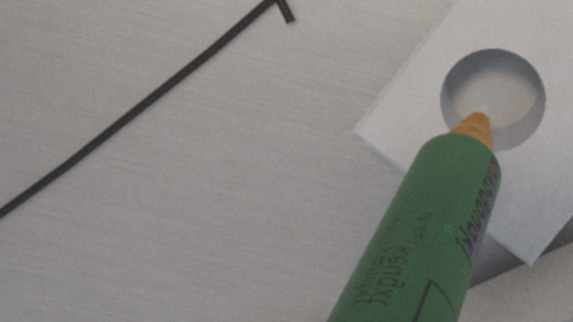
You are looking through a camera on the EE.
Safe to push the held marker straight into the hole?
No. Tilt the held marker's back end 10° right and 12° up in the image, pivoting on its leading end. Then guide it straight in.

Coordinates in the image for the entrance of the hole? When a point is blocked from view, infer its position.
(492, 100)

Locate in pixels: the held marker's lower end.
(484, 108)

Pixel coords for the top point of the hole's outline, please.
(492, 48)

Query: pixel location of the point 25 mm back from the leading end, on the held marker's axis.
(458, 170)

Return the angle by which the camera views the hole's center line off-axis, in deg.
12

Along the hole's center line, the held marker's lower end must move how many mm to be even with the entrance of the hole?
Hard to tell from nearly end-on: probably 0 to 16 mm. A look from the side would settle it.

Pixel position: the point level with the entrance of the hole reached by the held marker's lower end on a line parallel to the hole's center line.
(484, 103)

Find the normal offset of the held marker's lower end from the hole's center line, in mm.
2

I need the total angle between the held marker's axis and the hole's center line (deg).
16
